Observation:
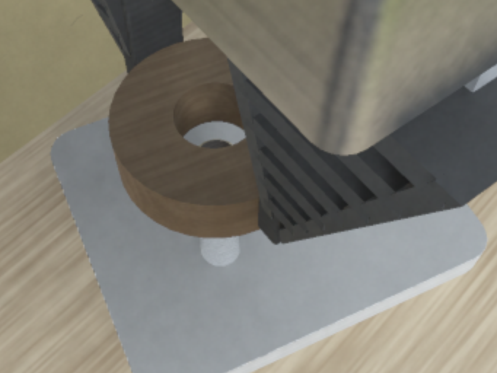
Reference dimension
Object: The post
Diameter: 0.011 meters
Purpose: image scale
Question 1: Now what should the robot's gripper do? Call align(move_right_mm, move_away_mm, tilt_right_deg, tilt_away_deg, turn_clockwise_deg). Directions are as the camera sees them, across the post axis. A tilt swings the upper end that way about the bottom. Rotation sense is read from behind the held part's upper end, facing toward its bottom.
align(0.0, -1.1, 0, 0, 0)
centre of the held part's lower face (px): [216, 152]
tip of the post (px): [216, 156]
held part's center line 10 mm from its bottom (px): [215, 124]
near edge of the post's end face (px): [217, 174]
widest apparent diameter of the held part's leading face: 196 px
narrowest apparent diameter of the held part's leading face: 160 px
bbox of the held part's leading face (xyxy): [118, 77, 313, 239]
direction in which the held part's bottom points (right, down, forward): [0.00, 0.54, 0.84]
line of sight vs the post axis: 34 degrees
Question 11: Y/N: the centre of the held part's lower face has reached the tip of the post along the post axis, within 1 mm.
yes
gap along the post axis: 0.2 mm
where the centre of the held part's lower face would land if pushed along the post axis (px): [216, 152]
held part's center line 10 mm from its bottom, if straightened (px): [215, 124]
